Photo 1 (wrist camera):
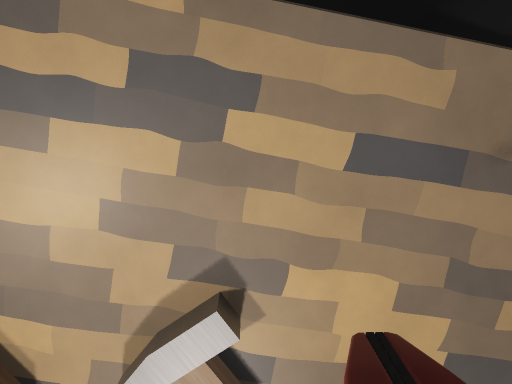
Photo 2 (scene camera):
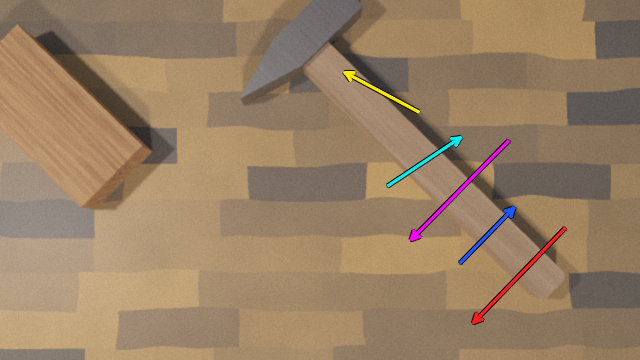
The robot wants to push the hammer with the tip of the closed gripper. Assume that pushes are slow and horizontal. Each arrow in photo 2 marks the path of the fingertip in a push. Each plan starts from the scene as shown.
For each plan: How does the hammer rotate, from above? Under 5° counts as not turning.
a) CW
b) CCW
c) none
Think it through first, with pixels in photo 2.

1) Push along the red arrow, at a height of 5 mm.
Center of mass: (321, 56)
Path: (564, 228) to (473, 322)
Looking along the push, its line passes 203 mm left of the center of mass.
Pushing on the left turns it clockwise.
Answer: a

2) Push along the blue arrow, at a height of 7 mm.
Center of mass: (321, 56)
Path: (460, 262) to (513, 208)
Looking along the push, its line passes 168 mm right of the center of mass.
Pushing on the right turns it counterclockwise.
Answer: b

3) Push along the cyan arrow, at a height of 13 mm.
Center of mass: (321, 56)
Path: (388, 185) to (460, 137)
Looking along the push, its line passes 100 mm right of the center of mass.
Pushing on the right turns it counterclockwise.
Answer: b
